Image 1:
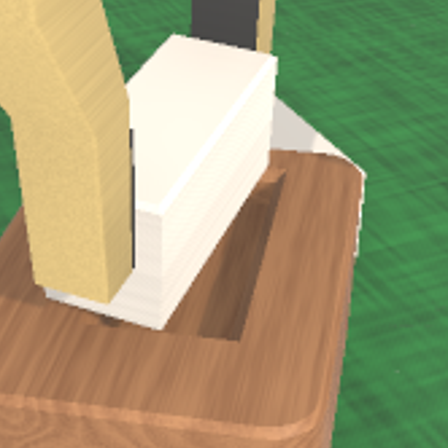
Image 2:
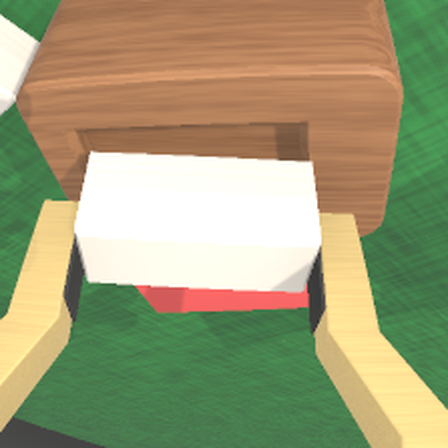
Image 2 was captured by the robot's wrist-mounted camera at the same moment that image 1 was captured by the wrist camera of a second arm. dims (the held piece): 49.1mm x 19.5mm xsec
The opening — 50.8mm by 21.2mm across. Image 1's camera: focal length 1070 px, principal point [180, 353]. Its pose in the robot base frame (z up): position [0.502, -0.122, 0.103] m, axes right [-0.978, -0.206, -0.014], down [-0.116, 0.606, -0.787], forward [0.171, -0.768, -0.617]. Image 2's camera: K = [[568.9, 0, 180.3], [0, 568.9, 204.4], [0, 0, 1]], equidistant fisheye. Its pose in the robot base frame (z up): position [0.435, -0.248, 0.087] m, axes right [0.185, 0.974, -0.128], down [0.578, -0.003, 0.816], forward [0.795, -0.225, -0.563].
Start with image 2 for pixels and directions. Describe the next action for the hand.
Tilt the held piece's rear end 3.8 degrees left and 4.1 degrees away from the camera, pivoting on its leading end. Twist it 10.6 degrees counterclockwise, as seen from its rear end. Shift the held piece 3.3 mm left and 3.7 mm toward the camera. Then slide it straight in.
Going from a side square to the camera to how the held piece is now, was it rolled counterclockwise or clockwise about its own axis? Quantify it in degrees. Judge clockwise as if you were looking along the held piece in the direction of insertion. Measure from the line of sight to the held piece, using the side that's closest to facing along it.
0.0 degrees
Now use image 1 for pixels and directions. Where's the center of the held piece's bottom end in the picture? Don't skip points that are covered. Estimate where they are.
[165, 230]
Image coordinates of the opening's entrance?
[193, 238]
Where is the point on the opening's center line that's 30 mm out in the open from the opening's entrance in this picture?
[192, 72]
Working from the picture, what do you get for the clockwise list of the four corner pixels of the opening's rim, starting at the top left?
[165, 163], [275, 173], [229, 332], [94, 316]
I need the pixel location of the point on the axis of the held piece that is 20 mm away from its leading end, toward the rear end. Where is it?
[166, 127]
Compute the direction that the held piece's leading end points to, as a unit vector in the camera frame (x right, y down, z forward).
[-0.02, 0.73, 0.69]
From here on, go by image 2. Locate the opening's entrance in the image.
[188, 162]
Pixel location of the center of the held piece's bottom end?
[200, 182]
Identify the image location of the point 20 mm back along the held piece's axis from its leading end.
[196, 254]
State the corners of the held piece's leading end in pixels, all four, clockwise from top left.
[95, 152], [307, 161], [295, 210], [103, 201]
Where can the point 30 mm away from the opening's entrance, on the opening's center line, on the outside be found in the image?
[170, 278]
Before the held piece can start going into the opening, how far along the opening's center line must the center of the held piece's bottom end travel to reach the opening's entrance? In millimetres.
2.4 mm
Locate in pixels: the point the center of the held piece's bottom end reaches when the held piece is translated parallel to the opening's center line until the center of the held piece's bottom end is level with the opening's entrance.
[201, 174]
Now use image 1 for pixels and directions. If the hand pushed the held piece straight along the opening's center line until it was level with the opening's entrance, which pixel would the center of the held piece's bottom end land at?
[165, 242]
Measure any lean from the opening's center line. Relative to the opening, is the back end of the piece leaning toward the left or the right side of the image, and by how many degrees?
Toward the right side, 1.9 degrees
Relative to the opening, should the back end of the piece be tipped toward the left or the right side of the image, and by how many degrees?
Toward the left side, 1.9 degrees
